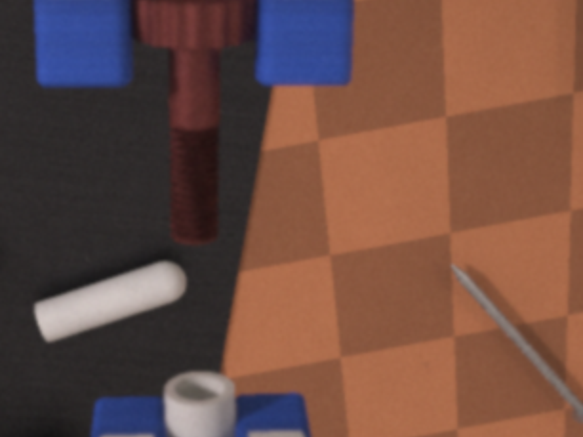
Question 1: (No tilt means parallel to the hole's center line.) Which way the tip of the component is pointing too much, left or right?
It points too much to the left.

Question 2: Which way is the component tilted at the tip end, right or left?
Left

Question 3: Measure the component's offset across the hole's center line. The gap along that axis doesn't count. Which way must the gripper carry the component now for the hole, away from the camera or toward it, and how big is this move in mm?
Away from the camera, 1.5 mm.

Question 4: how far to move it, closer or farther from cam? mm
farther, 1.5 mm

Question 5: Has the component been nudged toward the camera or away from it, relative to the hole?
Toward it
